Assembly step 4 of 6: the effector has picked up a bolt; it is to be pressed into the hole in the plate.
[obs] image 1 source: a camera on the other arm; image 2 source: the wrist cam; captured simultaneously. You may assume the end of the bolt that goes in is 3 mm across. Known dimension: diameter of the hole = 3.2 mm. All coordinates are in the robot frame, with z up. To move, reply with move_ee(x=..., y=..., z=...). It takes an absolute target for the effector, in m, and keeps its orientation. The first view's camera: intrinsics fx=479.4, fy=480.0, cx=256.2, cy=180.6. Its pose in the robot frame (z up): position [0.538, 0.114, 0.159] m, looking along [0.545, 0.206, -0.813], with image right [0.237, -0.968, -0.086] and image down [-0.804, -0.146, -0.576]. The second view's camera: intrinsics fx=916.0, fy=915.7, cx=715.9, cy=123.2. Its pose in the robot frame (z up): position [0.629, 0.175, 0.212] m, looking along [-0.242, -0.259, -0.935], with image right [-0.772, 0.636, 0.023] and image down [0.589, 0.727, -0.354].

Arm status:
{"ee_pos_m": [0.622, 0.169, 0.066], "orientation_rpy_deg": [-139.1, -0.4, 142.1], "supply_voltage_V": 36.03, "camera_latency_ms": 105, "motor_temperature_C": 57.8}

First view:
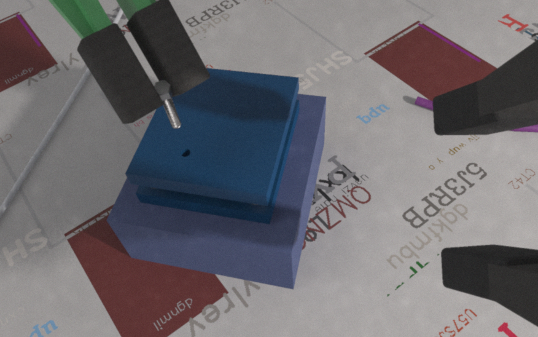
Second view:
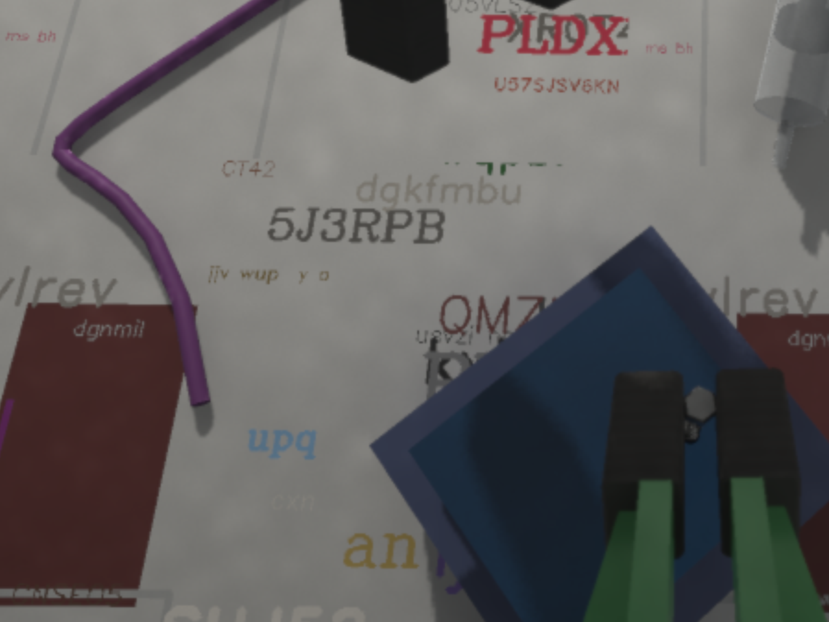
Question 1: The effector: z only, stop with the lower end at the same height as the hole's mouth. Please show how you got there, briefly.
Now at [0.622, 0.169, 0.066]
Move by [0.000, 0.000, -0.014]
x: 0.622 + 0.000 = 0.622
y: 0.169 + 0.000 = 0.169
z: 0.066 - 0.014 = 0.052
Answer: move_ee(x=0.622, y=0.169, z=0.052)
